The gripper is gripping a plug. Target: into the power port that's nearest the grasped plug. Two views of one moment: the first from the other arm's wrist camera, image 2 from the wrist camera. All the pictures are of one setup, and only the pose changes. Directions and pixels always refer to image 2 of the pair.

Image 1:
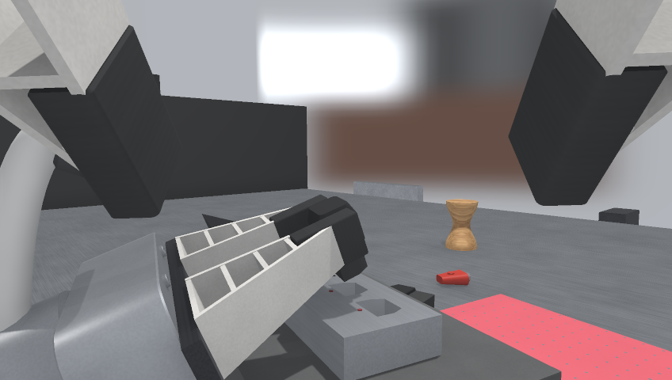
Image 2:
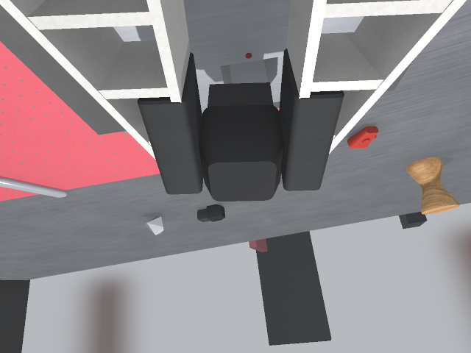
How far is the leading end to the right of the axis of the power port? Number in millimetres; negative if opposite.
-4.5
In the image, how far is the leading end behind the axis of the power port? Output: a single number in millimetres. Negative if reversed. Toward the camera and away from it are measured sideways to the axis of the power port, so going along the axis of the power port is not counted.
-2.6
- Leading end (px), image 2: (240, 102)
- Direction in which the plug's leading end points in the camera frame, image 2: [-0.01, -0.74, 0.67]

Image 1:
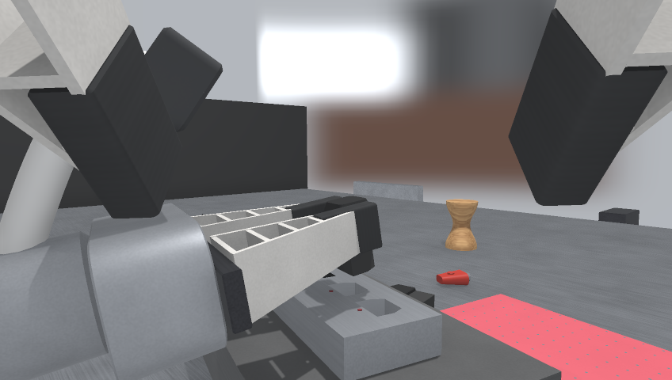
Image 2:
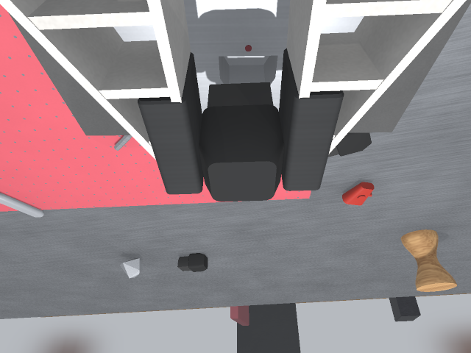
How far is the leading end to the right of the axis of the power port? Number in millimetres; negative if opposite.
-2.7
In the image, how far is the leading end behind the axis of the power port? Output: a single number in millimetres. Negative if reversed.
+2.1
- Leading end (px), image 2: (240, 102)
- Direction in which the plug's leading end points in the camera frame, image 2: [-0.01, -0.74, 0.67]

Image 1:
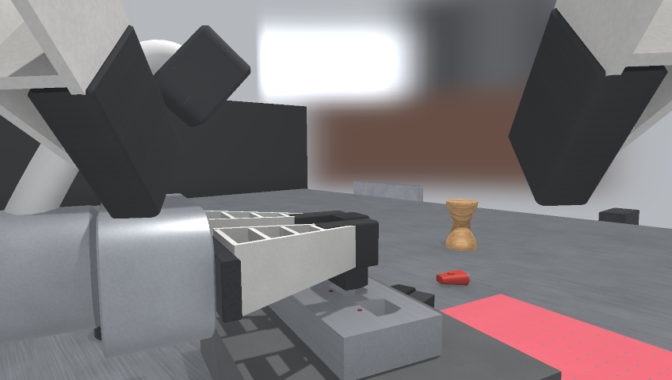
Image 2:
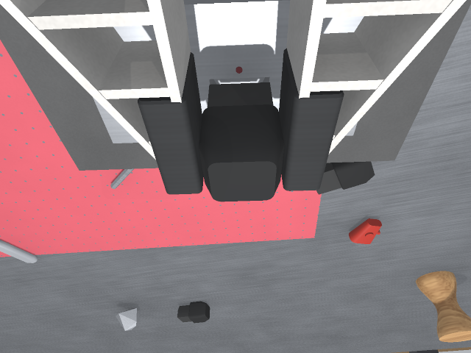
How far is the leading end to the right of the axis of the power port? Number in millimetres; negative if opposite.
0.0
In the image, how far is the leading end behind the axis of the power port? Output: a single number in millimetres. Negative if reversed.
0.0
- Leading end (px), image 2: (240, 102)
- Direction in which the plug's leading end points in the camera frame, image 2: [-0.01, -0.74, 0.67]

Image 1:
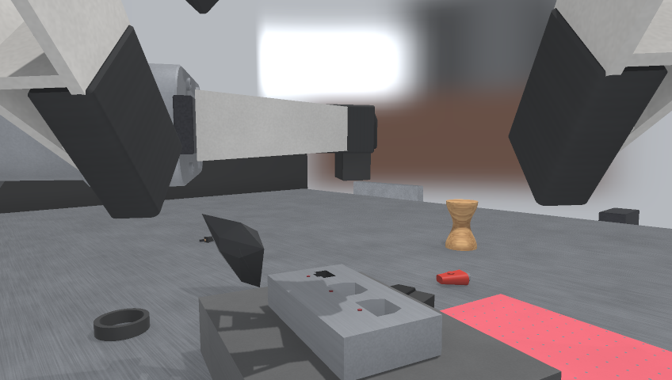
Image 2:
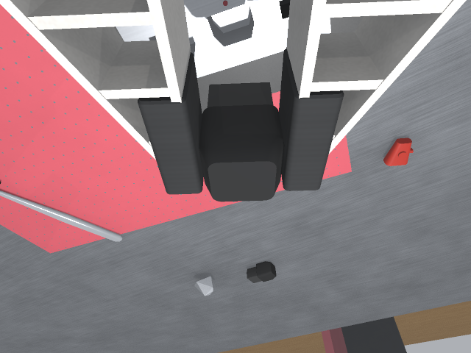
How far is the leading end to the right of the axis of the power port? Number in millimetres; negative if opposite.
+0.3
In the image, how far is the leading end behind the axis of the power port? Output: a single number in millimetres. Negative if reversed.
+2.0
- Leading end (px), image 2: (240, 102)
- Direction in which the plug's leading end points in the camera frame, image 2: [-0.01, -0.74, 0.67]

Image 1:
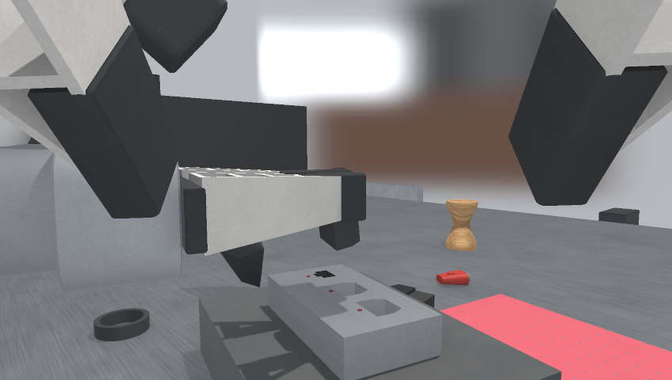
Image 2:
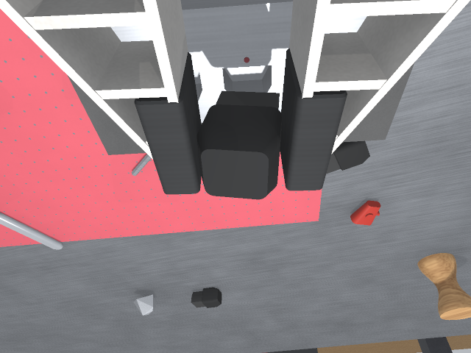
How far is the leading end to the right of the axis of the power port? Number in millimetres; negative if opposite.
+0.3
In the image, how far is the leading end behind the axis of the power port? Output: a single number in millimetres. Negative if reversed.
-4.3
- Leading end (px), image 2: (250, 111)
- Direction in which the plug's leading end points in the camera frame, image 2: [0.15, -0.62, 0.77]
